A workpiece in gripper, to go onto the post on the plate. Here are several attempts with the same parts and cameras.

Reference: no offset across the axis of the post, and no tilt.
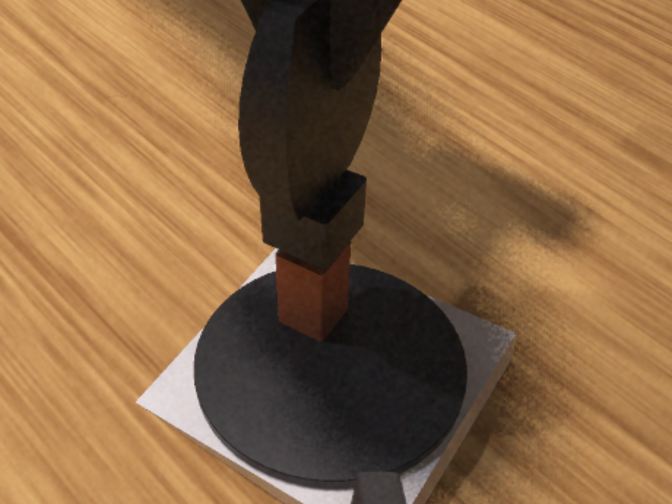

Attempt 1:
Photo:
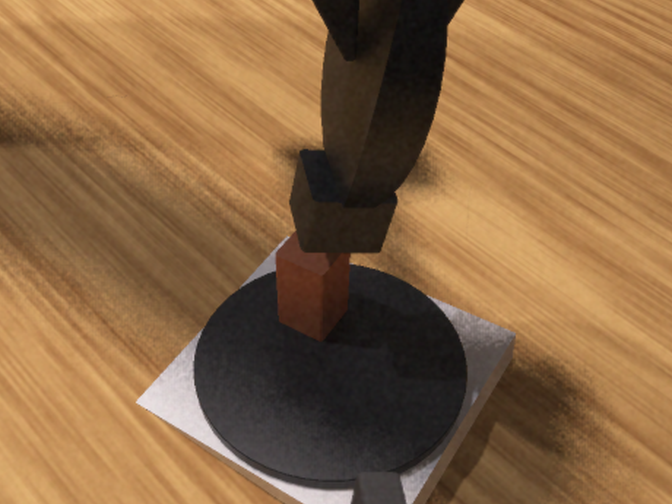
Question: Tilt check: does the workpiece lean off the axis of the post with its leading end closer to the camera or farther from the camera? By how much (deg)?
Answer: Closer, 4°
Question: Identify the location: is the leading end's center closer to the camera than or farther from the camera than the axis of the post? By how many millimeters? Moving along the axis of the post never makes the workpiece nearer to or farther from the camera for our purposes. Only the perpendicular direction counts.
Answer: Closer, 9 mm
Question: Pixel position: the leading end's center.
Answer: (333, 226)
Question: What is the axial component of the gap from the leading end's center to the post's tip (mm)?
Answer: 19 mm
